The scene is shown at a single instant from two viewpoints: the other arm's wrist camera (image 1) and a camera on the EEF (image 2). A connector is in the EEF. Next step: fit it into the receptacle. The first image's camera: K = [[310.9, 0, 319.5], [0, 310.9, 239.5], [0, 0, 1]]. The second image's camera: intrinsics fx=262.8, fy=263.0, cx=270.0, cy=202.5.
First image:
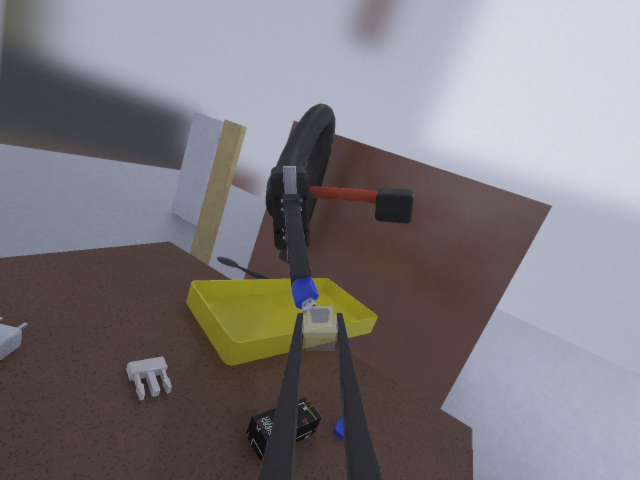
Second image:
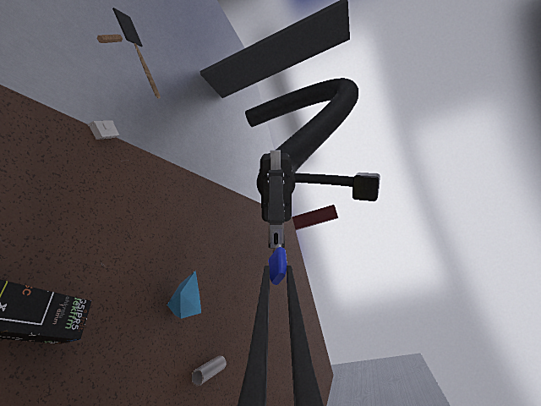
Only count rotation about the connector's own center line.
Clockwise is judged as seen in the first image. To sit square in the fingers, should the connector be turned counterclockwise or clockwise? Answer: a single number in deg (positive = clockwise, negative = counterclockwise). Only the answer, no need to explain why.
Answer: 32

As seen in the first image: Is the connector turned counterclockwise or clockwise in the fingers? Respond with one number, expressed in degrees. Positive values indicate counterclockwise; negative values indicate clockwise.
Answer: 32

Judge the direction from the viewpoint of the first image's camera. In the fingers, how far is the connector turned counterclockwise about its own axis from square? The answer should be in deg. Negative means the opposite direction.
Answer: 32
